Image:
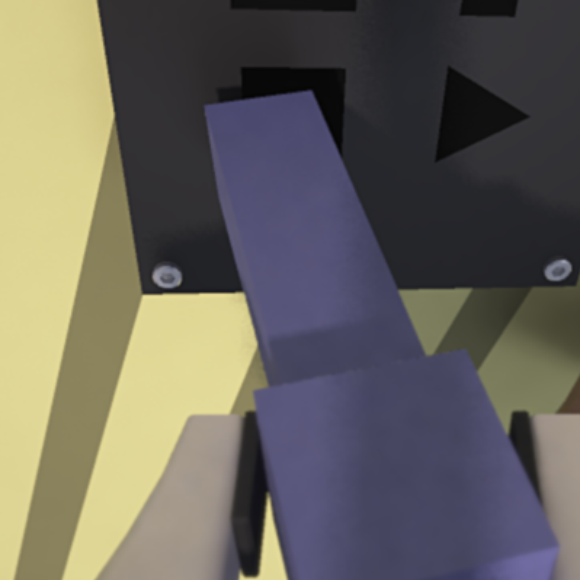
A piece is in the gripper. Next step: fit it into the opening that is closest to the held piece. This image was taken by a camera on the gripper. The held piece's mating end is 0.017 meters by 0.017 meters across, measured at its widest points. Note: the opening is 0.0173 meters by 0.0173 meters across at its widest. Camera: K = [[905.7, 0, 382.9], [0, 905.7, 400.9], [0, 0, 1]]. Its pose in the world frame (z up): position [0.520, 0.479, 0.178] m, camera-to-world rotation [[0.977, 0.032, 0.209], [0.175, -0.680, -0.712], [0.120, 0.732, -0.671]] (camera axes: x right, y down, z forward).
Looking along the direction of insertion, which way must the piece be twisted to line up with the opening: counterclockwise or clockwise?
clockwise
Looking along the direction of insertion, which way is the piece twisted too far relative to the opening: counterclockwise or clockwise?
counterclockwise
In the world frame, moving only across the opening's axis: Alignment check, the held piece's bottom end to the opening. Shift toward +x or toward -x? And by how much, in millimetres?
+x, 5.5 mm
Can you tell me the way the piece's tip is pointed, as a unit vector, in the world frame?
[-0.15, -0.01, -0.99]
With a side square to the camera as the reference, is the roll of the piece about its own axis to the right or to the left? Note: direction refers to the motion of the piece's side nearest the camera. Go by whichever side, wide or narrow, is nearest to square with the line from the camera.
Right
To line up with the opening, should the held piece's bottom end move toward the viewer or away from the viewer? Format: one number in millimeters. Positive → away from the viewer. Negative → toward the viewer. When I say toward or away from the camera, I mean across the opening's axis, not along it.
0.3
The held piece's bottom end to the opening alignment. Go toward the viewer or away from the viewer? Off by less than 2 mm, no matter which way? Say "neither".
neither
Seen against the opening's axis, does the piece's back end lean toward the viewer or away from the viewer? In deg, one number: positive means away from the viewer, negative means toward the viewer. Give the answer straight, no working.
1
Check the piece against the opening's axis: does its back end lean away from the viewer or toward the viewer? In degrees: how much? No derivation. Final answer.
Away, 1 deg
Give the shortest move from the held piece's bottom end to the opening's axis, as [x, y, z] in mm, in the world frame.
[5.5, 0.6, 0.0]
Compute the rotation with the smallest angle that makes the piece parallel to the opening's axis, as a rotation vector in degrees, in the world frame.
[1, -9, 0]
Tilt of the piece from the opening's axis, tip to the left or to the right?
Left
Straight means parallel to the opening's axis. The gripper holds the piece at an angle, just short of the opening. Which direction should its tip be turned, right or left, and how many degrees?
Right, 9 degrees
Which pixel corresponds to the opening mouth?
(293, 115)
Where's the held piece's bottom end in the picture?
(262, 142)
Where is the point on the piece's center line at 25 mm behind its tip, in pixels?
(293, 234)
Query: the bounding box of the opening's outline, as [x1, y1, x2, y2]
[240, 66, 346, 159]
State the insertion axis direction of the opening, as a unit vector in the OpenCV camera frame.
[-0.12, -0.73, 0.67]
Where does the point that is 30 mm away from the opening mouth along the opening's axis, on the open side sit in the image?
(304, 220)
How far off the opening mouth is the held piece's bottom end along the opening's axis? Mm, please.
8.6 mm
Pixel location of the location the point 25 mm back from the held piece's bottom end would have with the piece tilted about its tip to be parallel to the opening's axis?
(267, 235)
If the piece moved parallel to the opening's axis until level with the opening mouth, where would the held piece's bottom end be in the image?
(261, 115)
